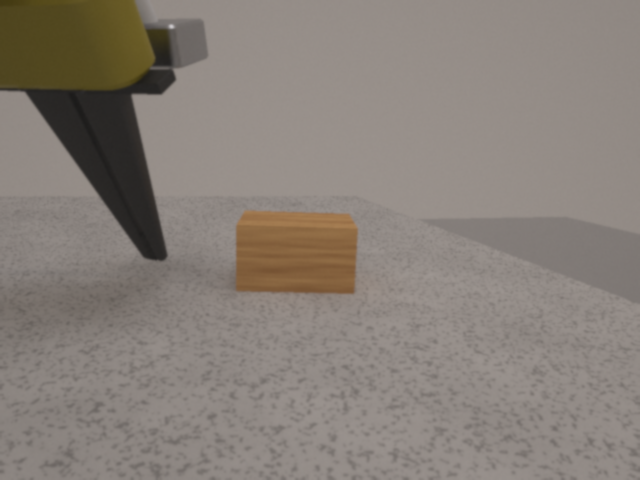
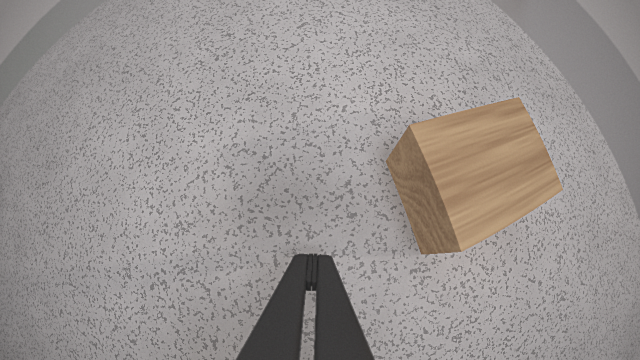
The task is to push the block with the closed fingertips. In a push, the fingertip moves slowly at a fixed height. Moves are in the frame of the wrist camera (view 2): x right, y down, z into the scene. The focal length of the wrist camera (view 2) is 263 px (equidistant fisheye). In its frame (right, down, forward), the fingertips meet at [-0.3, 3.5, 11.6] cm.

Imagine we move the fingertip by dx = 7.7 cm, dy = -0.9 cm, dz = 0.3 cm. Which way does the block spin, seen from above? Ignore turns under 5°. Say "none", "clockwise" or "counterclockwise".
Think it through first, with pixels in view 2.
The push goes from [313, 257] to [464, 230].
In view 2, it goes mostly right.
The center of mass is at [477, 174]. Projected to the push's height, it's at [471, 178].
The push's line passes below the center of mass.
Pushing right, below the center of mass, turns it counterclockwise.
Answer: counterclockwise

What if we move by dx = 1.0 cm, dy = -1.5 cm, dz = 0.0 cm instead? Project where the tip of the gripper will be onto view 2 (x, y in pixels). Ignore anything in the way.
[336, 226]
